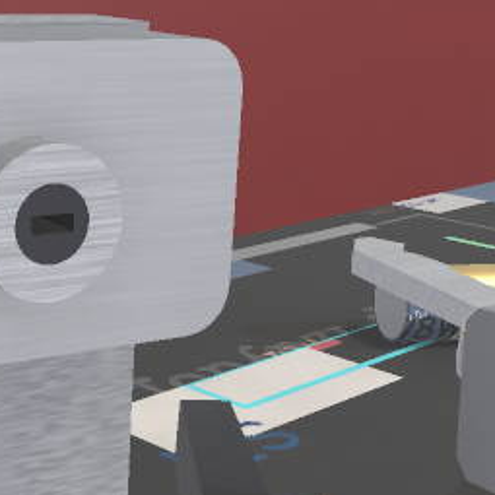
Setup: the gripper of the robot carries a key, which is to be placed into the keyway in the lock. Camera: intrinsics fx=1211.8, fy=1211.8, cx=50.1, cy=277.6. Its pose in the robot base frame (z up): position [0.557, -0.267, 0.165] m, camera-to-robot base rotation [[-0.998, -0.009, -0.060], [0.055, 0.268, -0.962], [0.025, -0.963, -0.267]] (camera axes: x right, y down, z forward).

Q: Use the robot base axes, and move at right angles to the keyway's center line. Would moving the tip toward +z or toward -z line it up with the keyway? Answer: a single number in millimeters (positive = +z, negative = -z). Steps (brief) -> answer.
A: Move toward the bottom of the picture ≈ 11.3 mm, along [0.35, 0.16, -0.92]
Move away from the viewer ≈ 1.8 mm, along [-0.84, -0.39, -0.38]
z: 11.3 × -0.92 + 1.8 × -0.38 = -11.1 mm
So: -11.1
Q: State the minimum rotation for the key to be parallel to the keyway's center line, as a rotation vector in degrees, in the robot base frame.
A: [5, 2, 0]
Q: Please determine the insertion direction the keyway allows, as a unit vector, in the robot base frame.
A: [0.42, -0.91, 0.00]
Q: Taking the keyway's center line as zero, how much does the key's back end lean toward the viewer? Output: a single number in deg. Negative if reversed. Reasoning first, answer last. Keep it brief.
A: Tip at (360, 249)
10 mm back along its center line: (425, 280)
If it were straight, that would be at (427, 271)
The difference has a component of 2.1 px away from the viewer
At about 6.86 px/mm, that's 2.1 / 6.86 = 0.3 mm
Its back end leans asin(0.3 / 10) = 2° that way, so its tip points toward the viewer
So: -2
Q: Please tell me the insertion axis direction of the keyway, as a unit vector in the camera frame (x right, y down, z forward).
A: [-0.47, -0.25, 0.85]
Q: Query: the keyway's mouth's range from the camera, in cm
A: 19.0 cm
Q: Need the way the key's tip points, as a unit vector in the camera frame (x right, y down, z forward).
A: [-0.46, -0.34, 0.82]
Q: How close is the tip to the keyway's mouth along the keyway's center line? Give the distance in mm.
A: 65.9 mm
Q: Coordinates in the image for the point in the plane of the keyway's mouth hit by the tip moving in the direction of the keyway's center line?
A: (69, 152)
